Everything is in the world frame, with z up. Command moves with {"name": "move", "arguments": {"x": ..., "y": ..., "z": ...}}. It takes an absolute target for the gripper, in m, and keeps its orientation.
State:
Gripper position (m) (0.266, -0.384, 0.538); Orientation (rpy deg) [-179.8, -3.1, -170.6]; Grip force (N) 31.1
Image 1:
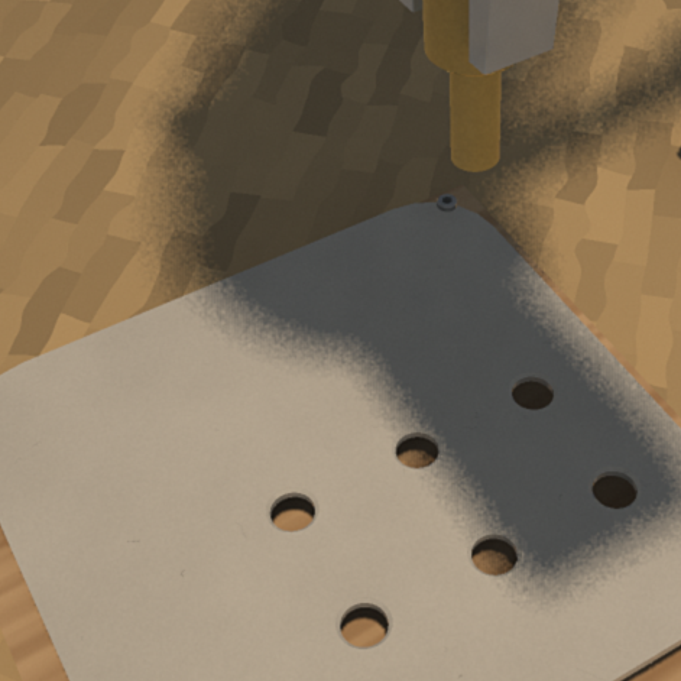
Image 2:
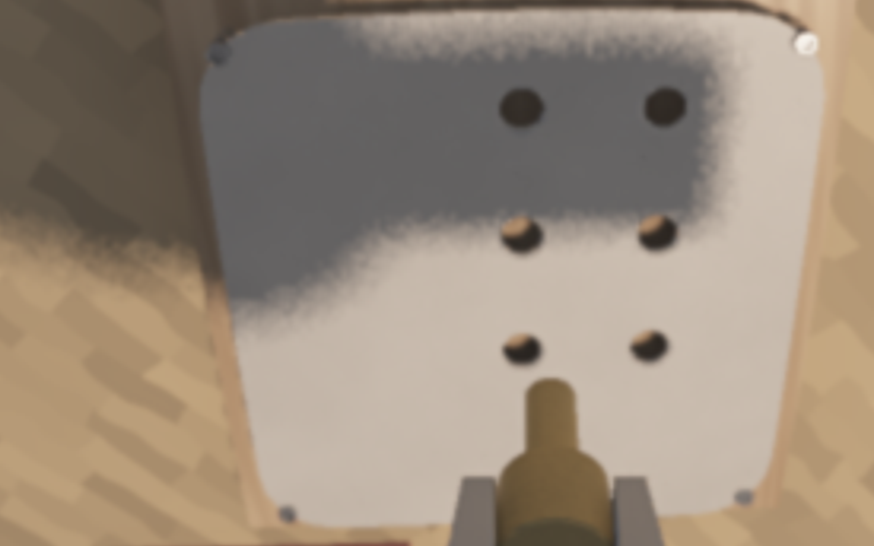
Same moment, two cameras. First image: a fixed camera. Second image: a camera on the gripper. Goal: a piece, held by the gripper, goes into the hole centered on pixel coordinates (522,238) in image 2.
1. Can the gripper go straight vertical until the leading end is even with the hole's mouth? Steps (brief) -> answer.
Now at (0.266, -0.384, 0.538)
Move by (0.000, 0.000, -0.074)
x: 0.266 + 0.000 = 0.266
y: -0.384 + 0.000 = -0.384
z: 0.538 - 0.074 = 0.464
=> {"name": "move", "arguments": {"x": 0.266, "y": -0.384, "z": 0.464}}

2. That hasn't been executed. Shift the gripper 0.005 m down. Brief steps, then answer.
Now at (0.266, -0.384, 0.538)
Move by (0.000, 0.000, -0.005)
x: 0.266 + 0.000 = 0.266
y: -0.384 + 0.000 = -0.384
z: 0.538 - 0.005 = 0.533
=> {"name": "move", "arguments": {"x": 0.266, "y": -0.384, "z": 0.533}}

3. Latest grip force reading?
31.1 N
